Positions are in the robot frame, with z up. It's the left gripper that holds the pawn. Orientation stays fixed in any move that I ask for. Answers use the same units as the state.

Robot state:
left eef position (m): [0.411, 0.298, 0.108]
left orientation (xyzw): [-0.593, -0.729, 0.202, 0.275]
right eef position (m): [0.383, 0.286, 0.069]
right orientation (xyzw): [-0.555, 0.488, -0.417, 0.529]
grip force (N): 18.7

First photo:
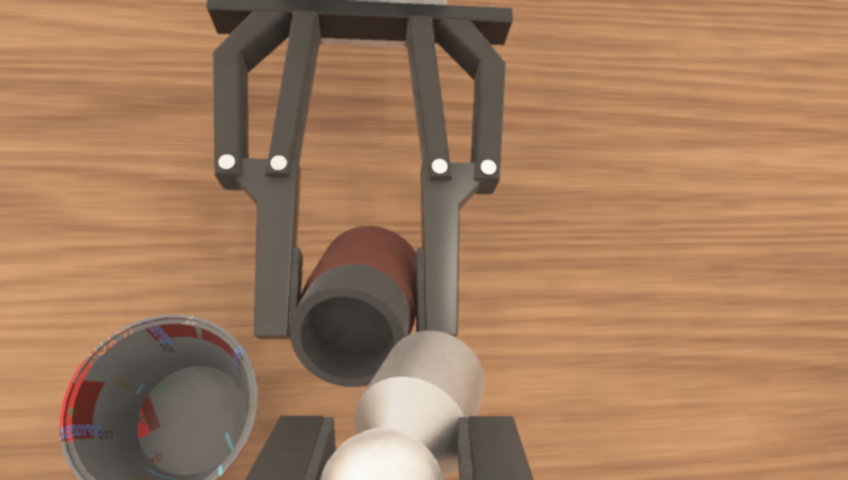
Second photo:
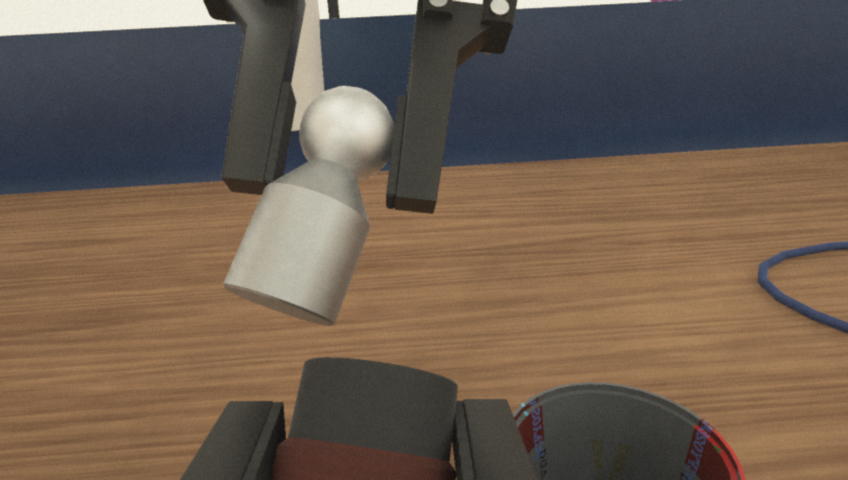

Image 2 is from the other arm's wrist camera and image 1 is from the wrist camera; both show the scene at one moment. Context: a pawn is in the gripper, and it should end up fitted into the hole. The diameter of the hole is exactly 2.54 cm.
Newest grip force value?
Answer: 18.7 N
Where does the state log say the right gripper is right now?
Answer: [0.383, 0.286, 0.069]
